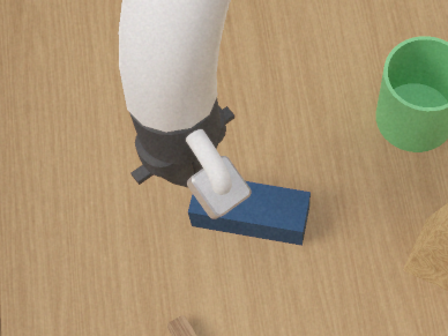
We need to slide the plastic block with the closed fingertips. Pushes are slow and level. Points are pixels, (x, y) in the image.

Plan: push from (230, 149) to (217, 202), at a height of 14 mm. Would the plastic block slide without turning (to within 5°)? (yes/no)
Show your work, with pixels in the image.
In the image, it goes mostly down.
The center of mass is at (250, 209).
The push's line passes left of the center of mass.
Pushing down, left of the center of mass, turns it counterclockwise.
Answer: no
